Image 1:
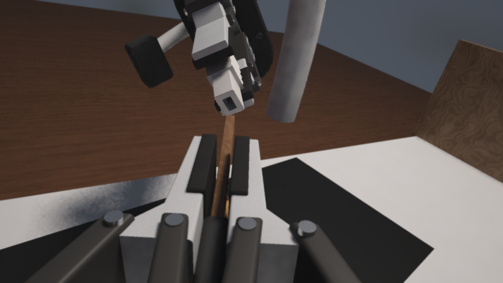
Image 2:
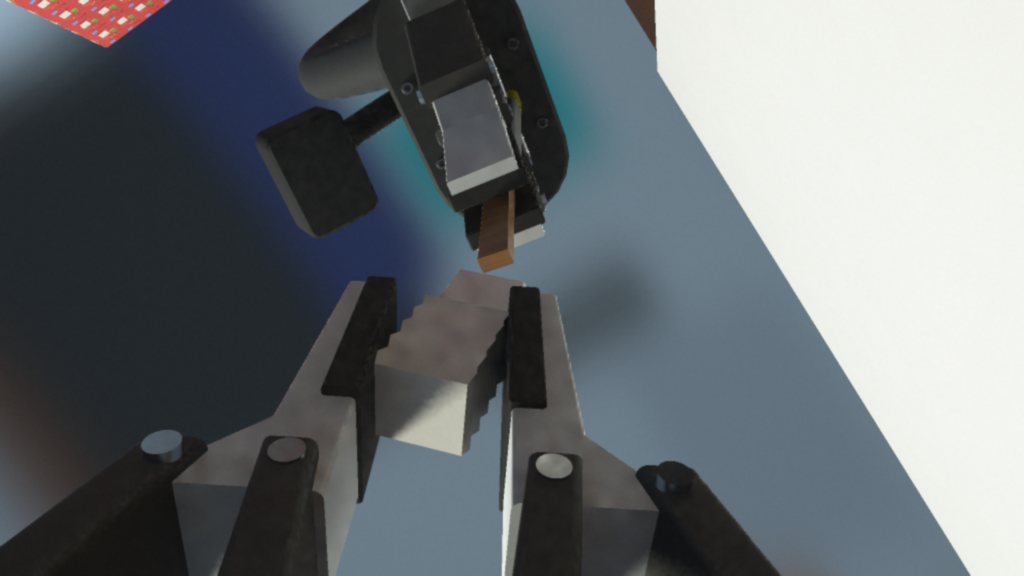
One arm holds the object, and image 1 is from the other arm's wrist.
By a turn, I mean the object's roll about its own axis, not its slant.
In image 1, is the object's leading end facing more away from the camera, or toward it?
toward

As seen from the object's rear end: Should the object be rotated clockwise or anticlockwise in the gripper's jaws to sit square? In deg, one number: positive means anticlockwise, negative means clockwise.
1.4
